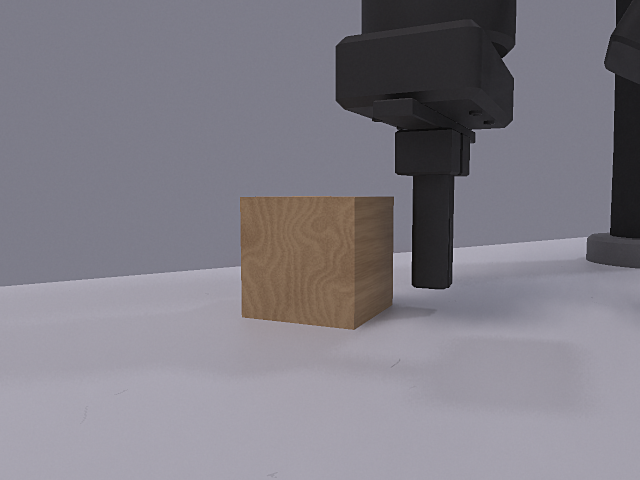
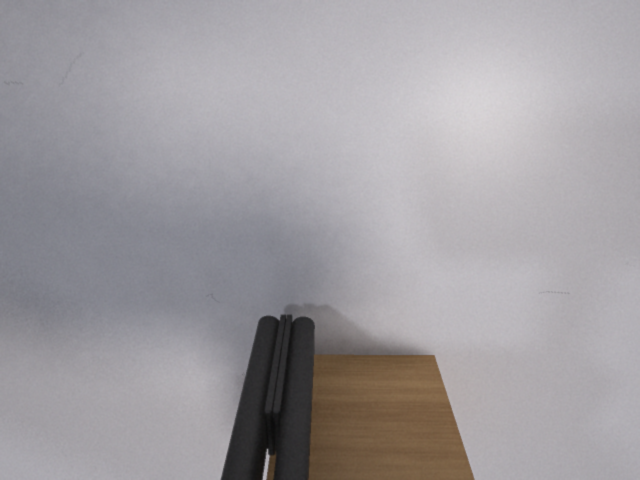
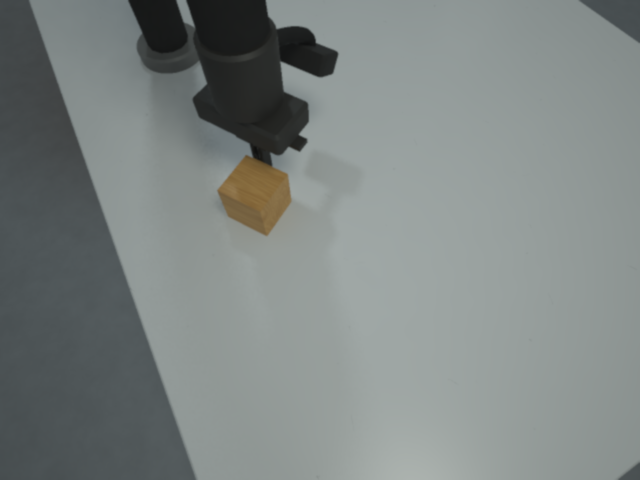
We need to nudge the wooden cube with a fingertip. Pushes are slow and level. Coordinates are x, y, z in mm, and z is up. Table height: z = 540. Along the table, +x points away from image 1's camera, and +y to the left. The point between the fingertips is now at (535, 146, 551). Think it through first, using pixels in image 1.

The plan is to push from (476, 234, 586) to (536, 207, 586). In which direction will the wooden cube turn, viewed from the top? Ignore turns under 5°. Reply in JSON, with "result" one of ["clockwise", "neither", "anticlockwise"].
Center of mass: (321, 254)
Path: (212, 216) to (298, 210)
Looking along the push, its line passes 10 mm left of the center of mass.
Pushing on the left turns it clockwise.
Answer: {"result": "clockwise"}
